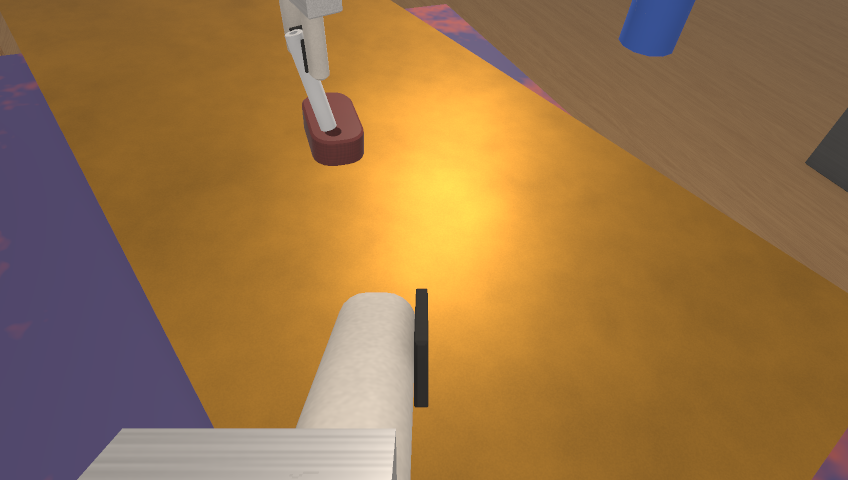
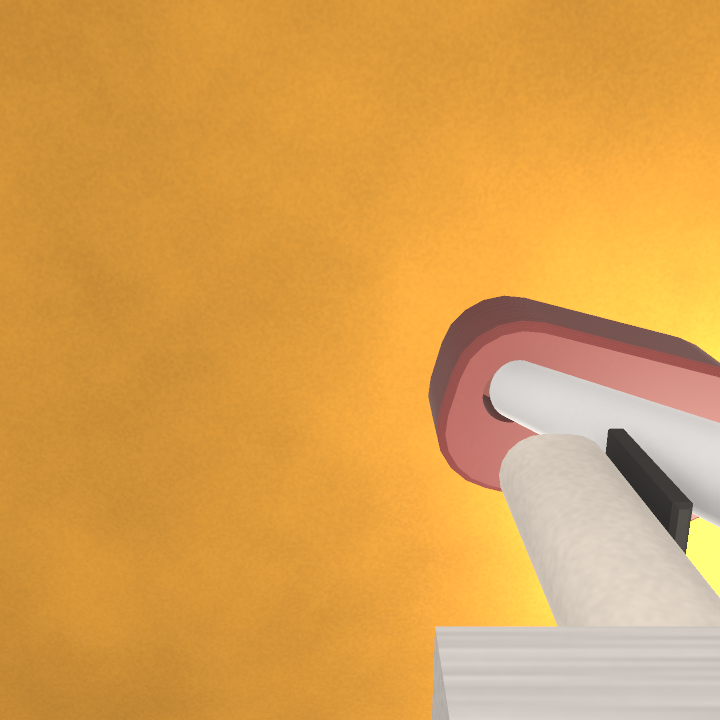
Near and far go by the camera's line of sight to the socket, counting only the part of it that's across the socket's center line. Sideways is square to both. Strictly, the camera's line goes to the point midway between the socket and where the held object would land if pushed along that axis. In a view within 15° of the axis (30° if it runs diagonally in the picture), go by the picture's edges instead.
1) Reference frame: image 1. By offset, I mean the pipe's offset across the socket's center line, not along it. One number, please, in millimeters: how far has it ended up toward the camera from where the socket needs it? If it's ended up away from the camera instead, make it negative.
+1.2 mm

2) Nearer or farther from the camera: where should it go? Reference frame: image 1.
farther

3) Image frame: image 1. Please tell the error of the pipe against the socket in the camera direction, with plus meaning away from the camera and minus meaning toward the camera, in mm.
-1.2 mm

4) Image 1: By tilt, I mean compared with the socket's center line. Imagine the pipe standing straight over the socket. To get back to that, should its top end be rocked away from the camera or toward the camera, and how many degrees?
Toward the camera, 8 degrees.

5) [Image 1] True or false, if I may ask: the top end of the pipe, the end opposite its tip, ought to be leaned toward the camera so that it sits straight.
True

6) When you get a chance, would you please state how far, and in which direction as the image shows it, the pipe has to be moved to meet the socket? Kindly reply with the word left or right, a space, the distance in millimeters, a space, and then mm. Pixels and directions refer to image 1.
right 2.5 mm

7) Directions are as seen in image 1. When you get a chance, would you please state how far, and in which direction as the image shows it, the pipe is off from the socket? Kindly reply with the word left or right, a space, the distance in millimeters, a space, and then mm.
left 2.5 mm

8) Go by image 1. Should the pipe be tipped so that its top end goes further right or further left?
right

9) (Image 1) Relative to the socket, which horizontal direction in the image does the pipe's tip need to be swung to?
Left

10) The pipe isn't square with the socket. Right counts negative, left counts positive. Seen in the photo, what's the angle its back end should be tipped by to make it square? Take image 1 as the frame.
-16°
